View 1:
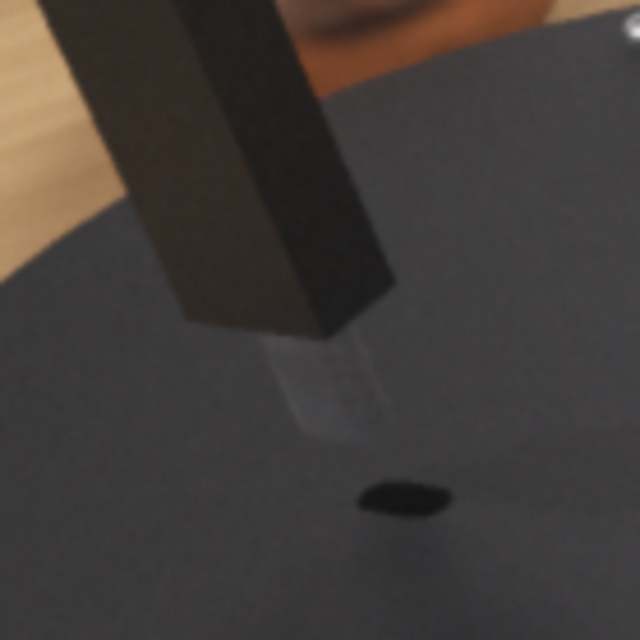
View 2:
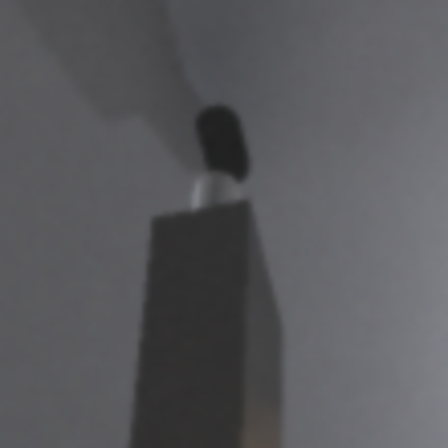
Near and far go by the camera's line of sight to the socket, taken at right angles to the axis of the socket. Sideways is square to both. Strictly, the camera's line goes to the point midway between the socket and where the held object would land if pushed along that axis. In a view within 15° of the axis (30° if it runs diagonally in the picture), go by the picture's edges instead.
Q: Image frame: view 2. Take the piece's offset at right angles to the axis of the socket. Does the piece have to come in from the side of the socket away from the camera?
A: Yes

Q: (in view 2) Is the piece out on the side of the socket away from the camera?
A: Yes
